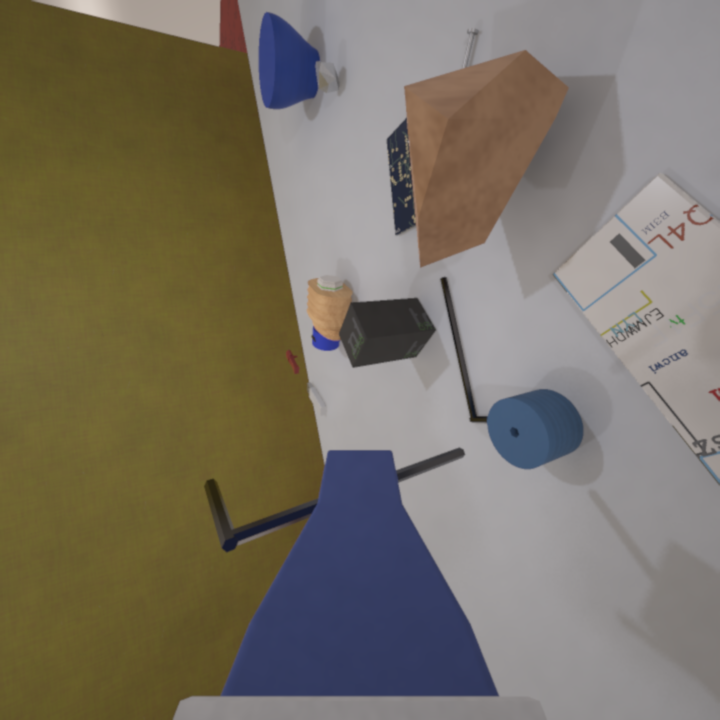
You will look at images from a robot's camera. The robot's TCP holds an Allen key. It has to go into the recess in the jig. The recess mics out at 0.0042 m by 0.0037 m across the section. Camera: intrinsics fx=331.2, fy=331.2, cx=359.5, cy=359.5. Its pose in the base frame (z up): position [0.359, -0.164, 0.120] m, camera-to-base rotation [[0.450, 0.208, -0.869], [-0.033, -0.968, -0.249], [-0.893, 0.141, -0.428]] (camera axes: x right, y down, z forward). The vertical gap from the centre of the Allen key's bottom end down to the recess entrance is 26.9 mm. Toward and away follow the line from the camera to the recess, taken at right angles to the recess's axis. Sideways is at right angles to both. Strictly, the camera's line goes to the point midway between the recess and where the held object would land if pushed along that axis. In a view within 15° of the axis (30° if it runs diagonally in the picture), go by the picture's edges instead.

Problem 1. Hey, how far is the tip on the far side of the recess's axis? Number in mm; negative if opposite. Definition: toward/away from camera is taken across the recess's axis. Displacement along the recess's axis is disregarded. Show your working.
Tip at (461, 452), recess at (514, 432)
Gap along the axis ≈ 26.9 mm
Pushed straight in, it lands at (516, 433)
Its miss has a component of 1.7 px toward the camera
Scale that way ≈ 2.06 px/mm
Offset = 1.7 / 2.06 = 0.8 mm
=> -0.8
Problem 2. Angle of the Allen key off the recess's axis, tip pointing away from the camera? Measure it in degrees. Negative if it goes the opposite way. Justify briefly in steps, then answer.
If it were straight, the Allen key would be seen about 52° from end-on
It's seen about 47° from end-on
Its rear end leans 52 - 47 = 5° toward the camera, so its tip points away from the camera
=> 5
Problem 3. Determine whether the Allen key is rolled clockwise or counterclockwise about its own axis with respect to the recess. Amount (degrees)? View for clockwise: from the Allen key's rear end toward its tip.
Can't tell exactly from this view: probably between 22° clockwise and 11° counterclockwise. A closer look or another angle would help.
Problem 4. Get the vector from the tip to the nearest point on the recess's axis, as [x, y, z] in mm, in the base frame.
[-1.0, 0.0, 0.0]
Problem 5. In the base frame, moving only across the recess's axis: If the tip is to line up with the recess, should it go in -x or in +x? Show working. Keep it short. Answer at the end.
Move down in the image ≈ -0.6 mm, along [0.62, -0.79, 0.00]
Move away from the camera ≈ 0.8 mm, along [-0.79, -0.62, 0.00]
x: -0.6 × 0.62 + 0.8 × -0.79 = -1.0 mm
=> -x
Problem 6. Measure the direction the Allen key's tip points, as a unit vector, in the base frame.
[-0.09, -0.04, -0.99]
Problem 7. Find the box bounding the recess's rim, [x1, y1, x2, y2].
[509, 427, 519, 437]
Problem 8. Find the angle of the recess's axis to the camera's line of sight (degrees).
44°
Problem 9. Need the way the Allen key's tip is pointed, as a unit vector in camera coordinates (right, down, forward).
[0.85, -0.12, 0.52]
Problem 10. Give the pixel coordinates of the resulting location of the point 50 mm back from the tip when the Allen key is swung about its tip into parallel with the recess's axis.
(321, 500)
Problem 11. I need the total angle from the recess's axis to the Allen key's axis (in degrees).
6°
